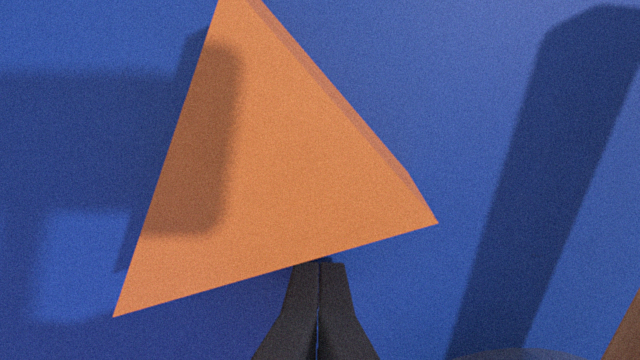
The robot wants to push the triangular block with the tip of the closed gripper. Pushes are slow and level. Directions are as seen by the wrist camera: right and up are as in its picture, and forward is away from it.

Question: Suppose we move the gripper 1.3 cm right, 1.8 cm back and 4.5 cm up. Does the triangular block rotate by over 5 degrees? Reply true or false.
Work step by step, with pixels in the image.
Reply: The push goes from (318, 285) to (362, 156).
In the image, it goes mostly up.
The center of mass is at (265, 169). Projected to the push's height, it's at (271, 157).
The push's line passes right of the center of mass.
Pushing up, right of the center of mass, turns it counterclockwise.
Answer: true

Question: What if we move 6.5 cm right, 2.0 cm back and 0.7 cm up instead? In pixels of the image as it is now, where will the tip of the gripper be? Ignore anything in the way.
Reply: (537, 283)

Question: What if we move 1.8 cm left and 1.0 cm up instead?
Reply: (268, 258)
